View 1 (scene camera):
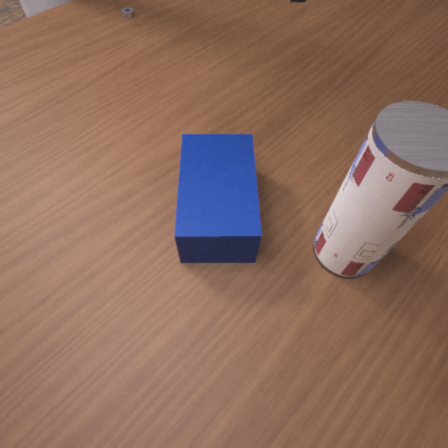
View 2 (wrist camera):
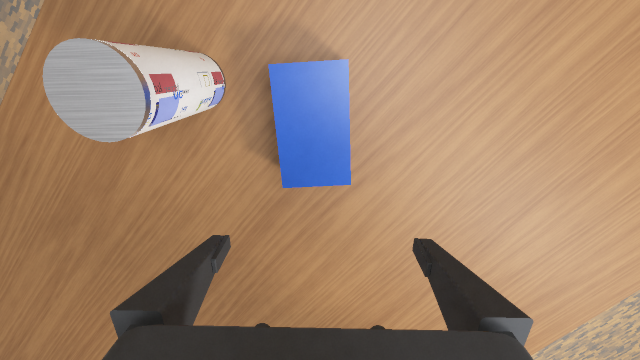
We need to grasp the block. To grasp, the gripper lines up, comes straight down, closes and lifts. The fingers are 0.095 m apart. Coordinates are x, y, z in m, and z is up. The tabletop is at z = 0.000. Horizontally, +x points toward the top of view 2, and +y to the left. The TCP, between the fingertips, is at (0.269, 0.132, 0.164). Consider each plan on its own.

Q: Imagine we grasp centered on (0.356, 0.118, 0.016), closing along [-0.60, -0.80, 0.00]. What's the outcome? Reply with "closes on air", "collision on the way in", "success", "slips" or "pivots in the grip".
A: slips

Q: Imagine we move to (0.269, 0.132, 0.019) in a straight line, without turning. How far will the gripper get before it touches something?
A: All the way

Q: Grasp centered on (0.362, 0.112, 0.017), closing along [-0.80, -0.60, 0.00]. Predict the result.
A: It slips out as the fingers close.

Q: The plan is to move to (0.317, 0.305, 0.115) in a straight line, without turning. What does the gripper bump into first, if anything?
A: The can

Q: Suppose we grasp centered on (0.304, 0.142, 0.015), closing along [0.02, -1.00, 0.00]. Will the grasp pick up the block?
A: Yes

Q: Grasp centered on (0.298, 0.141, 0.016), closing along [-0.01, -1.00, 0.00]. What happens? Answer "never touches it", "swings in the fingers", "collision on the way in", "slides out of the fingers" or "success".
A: success

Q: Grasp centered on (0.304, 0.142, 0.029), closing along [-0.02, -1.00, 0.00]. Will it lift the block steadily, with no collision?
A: Yes.

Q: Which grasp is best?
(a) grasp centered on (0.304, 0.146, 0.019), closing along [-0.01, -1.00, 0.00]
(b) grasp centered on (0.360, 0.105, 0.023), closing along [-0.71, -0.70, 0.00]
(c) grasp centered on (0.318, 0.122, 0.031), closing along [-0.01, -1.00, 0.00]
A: (a)

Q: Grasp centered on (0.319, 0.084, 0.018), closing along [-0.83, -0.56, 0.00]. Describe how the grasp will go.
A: A finger hits the block on the way in.

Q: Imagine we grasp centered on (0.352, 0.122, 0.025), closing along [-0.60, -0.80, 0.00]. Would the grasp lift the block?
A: No.
